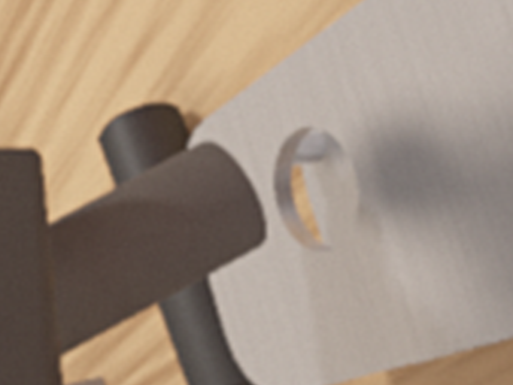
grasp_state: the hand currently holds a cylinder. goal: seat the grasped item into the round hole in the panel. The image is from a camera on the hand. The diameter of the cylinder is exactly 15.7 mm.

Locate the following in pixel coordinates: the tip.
(230, 194)
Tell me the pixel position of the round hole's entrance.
(313, 189)
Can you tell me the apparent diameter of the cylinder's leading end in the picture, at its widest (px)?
120 px
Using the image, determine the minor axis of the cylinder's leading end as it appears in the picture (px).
46 px
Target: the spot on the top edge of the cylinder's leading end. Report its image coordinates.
(204, 140)
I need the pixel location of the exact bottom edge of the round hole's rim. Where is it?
(323, 252)
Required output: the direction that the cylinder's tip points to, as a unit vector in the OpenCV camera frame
[0.87, -0.46, 0.17]
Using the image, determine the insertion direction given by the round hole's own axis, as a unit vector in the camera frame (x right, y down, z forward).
[0.91, -0.16, 0.38]
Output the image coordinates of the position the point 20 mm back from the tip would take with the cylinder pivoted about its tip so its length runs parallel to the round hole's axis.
(96, 216)
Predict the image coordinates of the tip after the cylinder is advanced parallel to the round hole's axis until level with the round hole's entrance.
(316, 180)
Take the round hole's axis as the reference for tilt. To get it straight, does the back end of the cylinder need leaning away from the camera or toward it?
Toward the camera
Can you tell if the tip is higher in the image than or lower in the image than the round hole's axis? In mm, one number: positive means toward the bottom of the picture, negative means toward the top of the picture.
-1.2
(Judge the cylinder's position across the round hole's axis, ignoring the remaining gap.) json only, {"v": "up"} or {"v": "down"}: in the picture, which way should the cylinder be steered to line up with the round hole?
{"v": "down"}
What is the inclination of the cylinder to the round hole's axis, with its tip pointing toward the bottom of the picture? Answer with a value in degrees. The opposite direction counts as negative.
-18
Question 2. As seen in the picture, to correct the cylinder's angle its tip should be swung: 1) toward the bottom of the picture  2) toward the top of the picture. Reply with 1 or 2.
1
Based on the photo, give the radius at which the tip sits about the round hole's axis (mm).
1.5 mm
